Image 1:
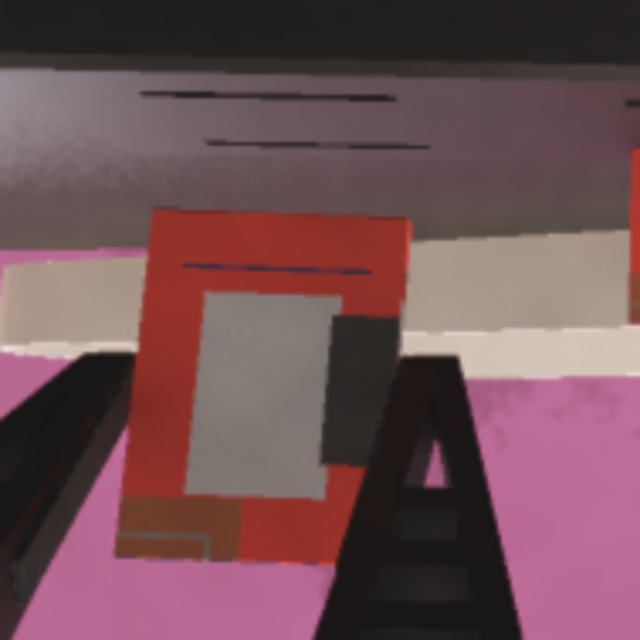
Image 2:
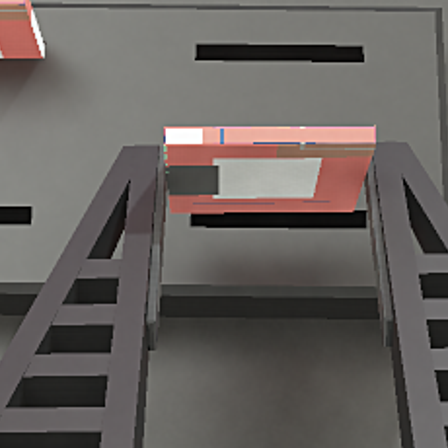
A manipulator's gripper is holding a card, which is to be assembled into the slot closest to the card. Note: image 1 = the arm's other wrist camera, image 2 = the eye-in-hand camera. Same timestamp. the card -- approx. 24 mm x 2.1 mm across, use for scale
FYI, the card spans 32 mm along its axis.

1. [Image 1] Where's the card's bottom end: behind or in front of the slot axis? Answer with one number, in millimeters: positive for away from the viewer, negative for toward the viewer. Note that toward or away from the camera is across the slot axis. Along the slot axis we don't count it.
-2
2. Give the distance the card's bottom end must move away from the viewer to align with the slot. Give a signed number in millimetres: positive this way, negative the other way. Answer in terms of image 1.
2
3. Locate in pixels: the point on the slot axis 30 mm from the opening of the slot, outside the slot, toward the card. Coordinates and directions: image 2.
(282, 151)
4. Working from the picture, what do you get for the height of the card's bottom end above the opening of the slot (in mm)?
12
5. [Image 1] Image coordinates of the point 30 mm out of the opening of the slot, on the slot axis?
(248, 410)
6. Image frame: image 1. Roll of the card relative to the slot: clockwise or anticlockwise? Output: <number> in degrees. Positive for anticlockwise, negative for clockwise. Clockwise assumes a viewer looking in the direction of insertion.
1
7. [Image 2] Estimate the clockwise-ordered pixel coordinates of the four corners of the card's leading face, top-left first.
(170, 197), (352, 196), (353, 212), (170, 213)
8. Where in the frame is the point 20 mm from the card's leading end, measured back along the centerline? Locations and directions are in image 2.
(266, 163)
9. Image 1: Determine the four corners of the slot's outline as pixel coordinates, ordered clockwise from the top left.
(136, 90), (394, 95), (398, 101), (144, 96)
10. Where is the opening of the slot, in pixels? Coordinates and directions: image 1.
(268, 96)
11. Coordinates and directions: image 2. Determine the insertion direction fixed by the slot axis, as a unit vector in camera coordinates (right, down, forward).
[0.00, 0.46, 0.89]
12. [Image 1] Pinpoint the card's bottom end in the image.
(283, 214)
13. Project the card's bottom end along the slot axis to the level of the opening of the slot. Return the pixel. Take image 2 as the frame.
(261, 228)
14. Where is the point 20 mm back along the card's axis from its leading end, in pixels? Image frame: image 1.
(262, 428)
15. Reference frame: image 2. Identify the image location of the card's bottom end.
(261, 204)
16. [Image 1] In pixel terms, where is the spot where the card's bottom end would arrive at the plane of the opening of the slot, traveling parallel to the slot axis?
(290, 93)
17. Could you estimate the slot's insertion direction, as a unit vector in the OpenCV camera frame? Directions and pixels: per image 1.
[0.01, -0.98, 0.20]
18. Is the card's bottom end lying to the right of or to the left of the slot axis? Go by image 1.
Right
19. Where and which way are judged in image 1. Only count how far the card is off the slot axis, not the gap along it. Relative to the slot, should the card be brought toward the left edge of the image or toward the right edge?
It should be brought toward the left edge.
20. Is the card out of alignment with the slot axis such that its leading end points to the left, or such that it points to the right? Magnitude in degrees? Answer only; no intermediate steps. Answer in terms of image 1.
2° right
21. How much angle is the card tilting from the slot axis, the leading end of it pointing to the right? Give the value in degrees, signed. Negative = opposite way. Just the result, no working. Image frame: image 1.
2
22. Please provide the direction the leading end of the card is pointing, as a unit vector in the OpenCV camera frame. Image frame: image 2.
[-0.02, 0.42, 0.91]
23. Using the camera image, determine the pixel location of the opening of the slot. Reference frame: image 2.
(278, 218)
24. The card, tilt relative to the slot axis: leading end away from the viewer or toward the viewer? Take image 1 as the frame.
Away
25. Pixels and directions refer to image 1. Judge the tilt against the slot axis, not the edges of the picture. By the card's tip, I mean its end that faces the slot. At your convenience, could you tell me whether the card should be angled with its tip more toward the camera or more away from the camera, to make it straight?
Toward
